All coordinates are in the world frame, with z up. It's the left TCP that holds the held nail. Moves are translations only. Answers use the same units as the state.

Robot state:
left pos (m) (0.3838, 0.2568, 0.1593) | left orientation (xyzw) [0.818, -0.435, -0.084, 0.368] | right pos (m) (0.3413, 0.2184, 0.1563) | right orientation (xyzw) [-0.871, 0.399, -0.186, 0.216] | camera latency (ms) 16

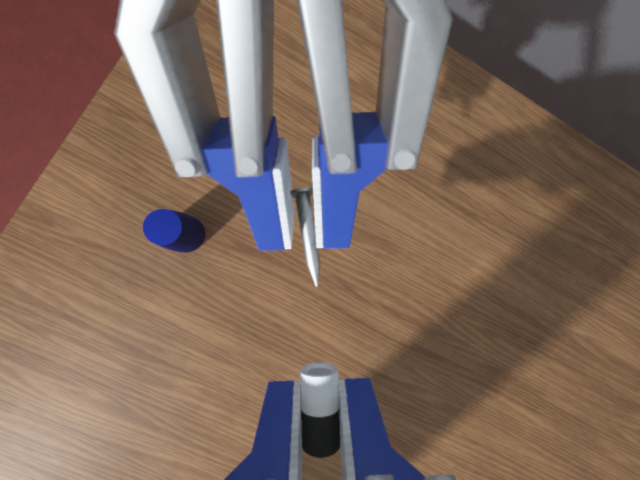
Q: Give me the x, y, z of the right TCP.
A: (0.3413, 0.2184, 0.1563)
